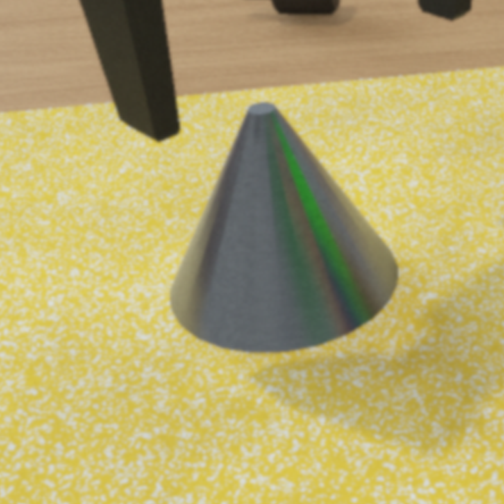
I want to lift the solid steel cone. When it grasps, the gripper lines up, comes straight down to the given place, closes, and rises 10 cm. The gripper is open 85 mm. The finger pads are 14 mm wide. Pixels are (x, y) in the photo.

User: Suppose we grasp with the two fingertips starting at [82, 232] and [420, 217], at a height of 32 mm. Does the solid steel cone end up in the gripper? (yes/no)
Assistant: no
